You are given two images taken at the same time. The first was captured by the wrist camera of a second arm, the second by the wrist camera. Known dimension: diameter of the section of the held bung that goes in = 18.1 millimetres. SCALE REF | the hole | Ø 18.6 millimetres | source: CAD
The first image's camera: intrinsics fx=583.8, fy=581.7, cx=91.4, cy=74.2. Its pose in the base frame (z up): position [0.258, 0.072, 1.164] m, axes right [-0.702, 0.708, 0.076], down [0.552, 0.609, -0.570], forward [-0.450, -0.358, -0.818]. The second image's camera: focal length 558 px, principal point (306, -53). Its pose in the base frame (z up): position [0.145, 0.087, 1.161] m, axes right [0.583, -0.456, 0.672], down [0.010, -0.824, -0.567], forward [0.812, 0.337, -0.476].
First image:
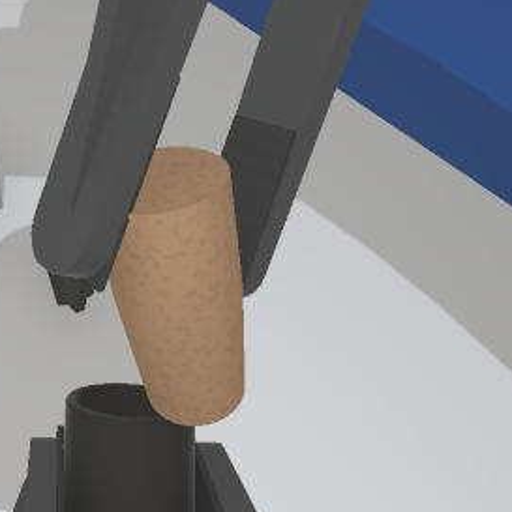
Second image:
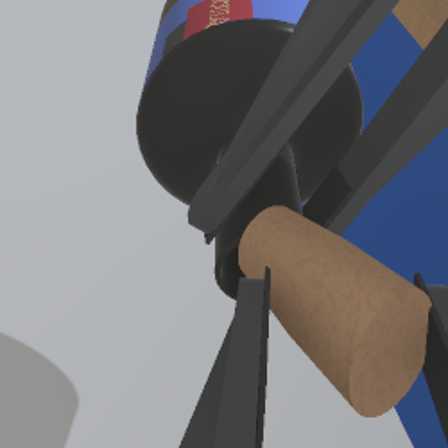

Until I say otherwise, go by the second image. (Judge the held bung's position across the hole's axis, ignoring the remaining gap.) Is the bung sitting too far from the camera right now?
No

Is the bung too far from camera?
No

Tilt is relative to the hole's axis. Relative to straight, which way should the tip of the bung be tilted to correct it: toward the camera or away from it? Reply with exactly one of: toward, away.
toward

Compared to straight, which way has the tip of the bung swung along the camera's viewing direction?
Away from the camera

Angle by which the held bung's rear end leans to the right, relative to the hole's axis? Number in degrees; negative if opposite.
31

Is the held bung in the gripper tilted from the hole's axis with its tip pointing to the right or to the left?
Left

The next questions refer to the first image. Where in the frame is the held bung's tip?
(195, 384)

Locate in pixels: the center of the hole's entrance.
(130, 399)

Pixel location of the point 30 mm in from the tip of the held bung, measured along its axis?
(162, 207)

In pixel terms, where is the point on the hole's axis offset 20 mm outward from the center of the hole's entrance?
(133, 272)

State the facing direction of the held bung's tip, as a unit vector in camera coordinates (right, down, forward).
[0.19, 0.95, 0.26]

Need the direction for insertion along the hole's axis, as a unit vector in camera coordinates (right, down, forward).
[-0.05, 0.97, -0.25]

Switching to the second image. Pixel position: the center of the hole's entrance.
(262, 270)

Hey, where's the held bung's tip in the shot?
(268, 241)

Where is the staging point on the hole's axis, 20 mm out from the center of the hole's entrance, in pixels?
(269, 362)

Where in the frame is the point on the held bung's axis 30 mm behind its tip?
(373, 333)

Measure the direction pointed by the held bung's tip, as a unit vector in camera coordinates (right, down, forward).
[-0.62, -0.09, 0.78]

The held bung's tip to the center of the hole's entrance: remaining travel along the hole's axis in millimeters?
5.2 mm

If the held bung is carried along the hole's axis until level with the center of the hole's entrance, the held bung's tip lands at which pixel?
(266, 221)

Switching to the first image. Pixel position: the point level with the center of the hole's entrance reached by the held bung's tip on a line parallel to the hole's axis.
(194, 422)
